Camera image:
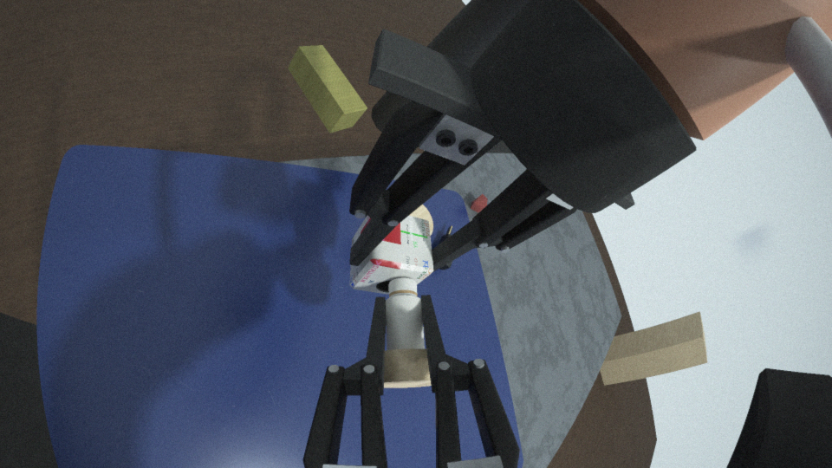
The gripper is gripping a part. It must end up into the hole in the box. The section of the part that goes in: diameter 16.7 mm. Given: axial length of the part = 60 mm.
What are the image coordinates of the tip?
[402, 283]

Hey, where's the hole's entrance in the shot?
[392, 286]

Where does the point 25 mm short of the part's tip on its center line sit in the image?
[404, 323]

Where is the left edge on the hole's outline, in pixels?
[377, 287]

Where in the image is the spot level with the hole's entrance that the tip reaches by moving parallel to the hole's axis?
[402, 280]

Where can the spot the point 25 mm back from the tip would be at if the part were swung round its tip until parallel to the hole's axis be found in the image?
[404, 323]

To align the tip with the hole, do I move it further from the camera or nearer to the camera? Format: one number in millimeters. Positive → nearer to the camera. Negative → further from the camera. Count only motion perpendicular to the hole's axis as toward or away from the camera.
-9

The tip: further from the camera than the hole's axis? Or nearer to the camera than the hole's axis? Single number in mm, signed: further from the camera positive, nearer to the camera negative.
-9
